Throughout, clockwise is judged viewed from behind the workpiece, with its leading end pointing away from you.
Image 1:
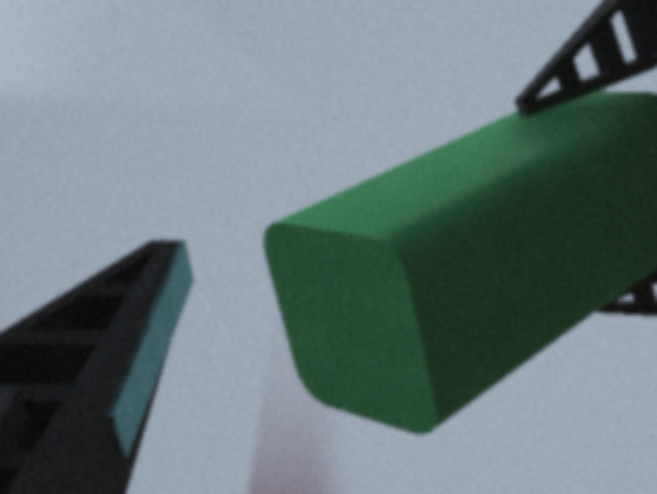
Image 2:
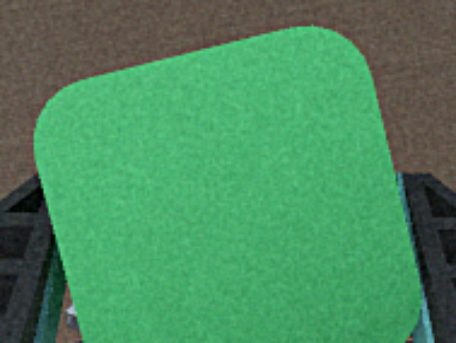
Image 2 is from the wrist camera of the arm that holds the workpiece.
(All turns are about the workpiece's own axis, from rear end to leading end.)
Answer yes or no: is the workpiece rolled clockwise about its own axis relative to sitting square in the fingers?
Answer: no
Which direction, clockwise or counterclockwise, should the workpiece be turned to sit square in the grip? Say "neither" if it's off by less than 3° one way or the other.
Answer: clockwise
